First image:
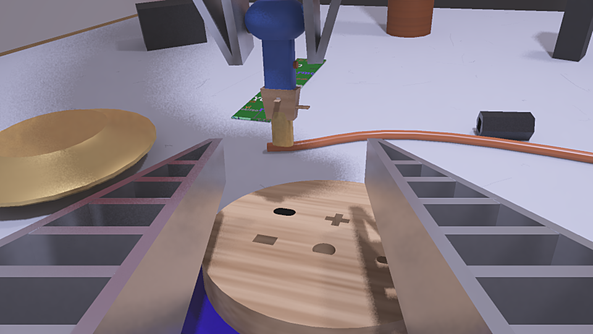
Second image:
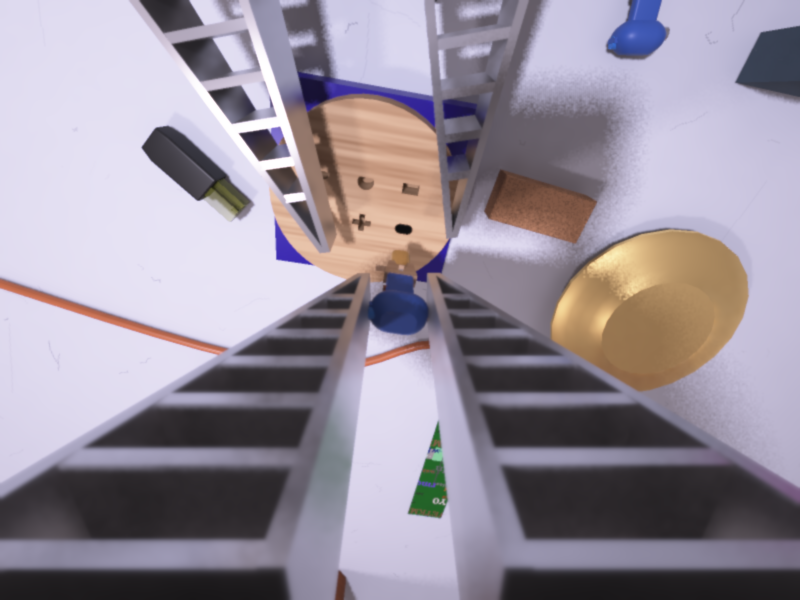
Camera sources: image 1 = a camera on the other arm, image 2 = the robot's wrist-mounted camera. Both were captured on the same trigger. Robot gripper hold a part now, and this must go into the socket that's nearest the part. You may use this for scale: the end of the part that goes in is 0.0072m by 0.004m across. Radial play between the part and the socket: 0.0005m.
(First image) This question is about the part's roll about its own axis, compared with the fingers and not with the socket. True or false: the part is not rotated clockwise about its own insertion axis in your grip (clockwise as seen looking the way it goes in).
False
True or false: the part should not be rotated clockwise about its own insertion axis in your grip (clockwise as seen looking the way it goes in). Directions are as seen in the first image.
True
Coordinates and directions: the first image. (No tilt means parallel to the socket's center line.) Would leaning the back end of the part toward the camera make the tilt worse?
Yes
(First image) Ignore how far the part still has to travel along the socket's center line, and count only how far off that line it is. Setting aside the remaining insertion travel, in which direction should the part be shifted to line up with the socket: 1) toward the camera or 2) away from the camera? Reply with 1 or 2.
2
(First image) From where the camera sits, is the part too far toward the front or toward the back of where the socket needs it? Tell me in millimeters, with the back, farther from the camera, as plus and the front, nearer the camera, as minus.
-1.9 mm
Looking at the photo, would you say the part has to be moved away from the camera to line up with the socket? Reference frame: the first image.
Yes
